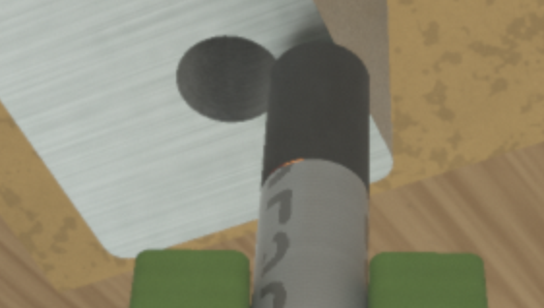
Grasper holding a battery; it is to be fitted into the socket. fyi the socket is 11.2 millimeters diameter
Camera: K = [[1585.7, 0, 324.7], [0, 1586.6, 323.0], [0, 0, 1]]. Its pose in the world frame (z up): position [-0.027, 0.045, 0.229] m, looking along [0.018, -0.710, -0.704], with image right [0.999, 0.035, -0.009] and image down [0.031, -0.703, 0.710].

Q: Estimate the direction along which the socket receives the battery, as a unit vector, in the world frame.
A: [0.00, 0.00, -1.00]
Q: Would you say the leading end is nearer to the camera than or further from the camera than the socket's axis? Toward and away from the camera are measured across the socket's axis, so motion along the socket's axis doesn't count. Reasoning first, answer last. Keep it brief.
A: Leading end at (319, 80), socket at (229, 80)
Gap along the axis ≈ 0.2 mm
Pushed straight in, it lands at (319, 79)
Its miss has a component of 6.0 px nearer to the camera
Scale that way ≈ 7.82 px/mm
Offset = 6.0 / 7.82 = 0.8 mm
Answer: nearer
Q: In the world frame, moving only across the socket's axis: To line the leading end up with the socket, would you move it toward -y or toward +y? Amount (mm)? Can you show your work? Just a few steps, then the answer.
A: Move to the right ≈ -9.3 mm, along [1.00, -0.03, 0.00]
Move further from the camera ≈ 0.8 mm, along [-0.03, -1.00, 0.00]
y: -9.3 × -0.03 + 0.8 × -1.0 = -0.5 mm
Answer: 0.5 mm -y
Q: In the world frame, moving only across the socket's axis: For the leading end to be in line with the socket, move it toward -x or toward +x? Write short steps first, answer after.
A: Move to the right ≈ -9.3 mm, along [1.00, -0.03, 0.00]
Move further from the camera ≈ 0.8 mm, along [-0.03, -1.00, 0.00]
x: -9.3 × 1.0 + 0.8 × -0.03 = -9.3 mm
Answer: -x
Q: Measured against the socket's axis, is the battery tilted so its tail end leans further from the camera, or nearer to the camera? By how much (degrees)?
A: 1° further
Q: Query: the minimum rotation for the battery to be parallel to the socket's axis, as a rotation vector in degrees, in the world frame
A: [-1, 1, 0]
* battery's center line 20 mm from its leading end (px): (314, 209)
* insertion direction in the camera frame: [0.01, -0.71, 0.70]
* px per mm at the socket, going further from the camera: 7.8
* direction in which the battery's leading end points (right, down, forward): [0.02, -0.72, 0.70]
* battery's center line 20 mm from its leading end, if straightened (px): (317, 207)
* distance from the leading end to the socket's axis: 9.4 mm
